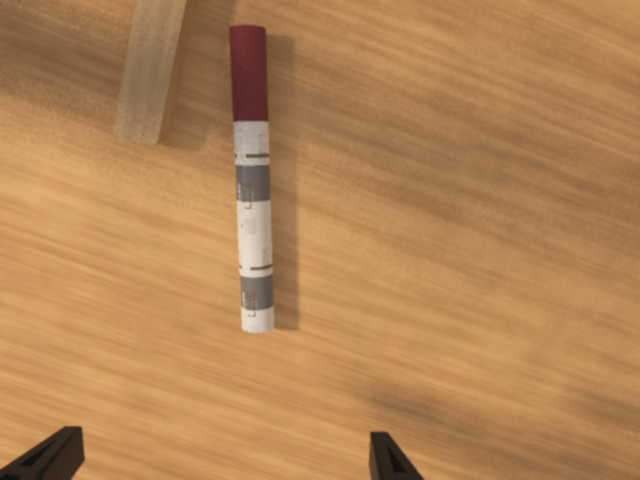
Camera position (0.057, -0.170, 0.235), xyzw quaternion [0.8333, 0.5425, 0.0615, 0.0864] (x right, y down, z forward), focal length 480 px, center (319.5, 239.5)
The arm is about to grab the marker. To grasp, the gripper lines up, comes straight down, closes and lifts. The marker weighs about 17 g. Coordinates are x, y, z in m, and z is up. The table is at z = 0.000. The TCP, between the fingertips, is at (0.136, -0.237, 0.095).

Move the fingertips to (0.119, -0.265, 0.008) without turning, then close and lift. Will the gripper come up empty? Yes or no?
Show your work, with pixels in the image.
Open fingertips: (99, 326) and (287, 330)
Their height above the table: 0.008 m
Way in: clear.
The fingers overlap it by 0.008 m from their tips.
They only catch its edge, so the first finger pushes it aside.
Answer: Yes

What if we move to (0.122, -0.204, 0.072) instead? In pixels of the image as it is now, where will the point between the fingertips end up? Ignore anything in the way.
(304, 342)

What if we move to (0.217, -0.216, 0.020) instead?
(361, 465)
